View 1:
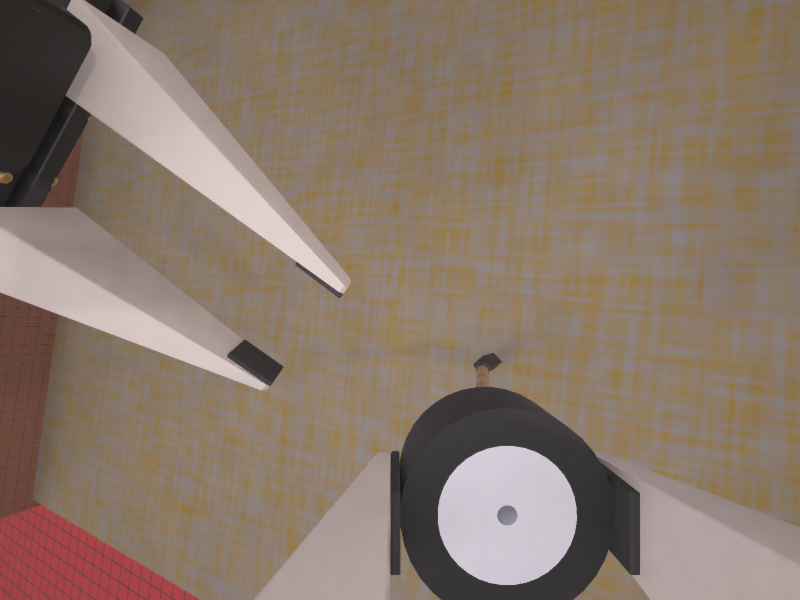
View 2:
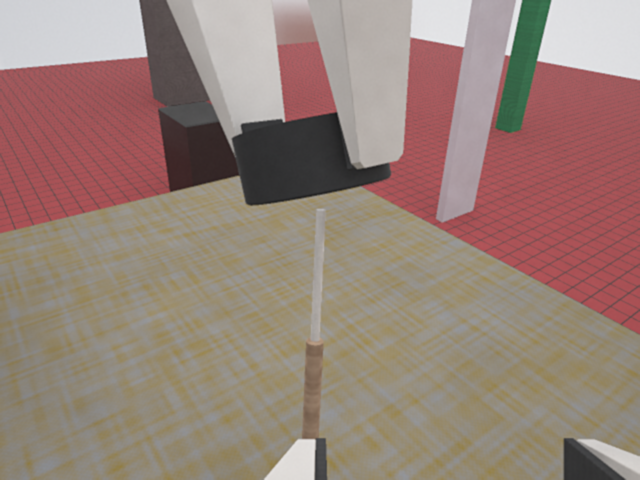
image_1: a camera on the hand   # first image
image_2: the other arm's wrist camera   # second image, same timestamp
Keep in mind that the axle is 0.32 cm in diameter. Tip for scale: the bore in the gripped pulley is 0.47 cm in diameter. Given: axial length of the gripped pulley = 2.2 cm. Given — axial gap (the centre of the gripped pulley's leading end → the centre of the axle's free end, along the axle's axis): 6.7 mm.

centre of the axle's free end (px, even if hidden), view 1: [485, 464]
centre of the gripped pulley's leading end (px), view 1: [484, 471]
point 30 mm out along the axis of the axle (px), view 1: [487, 537]
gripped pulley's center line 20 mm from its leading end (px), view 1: [504, 510]
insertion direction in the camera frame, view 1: [0.22, -0.12, 0.97]
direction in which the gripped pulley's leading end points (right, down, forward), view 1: [0.00, 0.00, 1.00]
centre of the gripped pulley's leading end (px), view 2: [318, 190]
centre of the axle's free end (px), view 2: [321, 209]
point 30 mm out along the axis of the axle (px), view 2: [325, 119]
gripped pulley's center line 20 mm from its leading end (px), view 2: [307, 131]
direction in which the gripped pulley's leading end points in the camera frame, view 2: [0.19, 0.97, 0.15]
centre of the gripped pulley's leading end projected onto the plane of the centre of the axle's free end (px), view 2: [317, 210]
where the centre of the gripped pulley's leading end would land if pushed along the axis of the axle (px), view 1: [483, 458]

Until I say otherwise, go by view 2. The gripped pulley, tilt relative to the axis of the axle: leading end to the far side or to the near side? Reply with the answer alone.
near side

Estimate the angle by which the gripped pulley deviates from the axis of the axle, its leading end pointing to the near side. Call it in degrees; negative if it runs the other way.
5

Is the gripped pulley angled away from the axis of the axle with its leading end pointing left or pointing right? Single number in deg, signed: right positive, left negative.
14

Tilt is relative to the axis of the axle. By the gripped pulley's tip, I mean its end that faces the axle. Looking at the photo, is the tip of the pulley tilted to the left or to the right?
To the right.

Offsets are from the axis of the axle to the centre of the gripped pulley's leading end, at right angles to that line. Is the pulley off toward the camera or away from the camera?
toward the camera
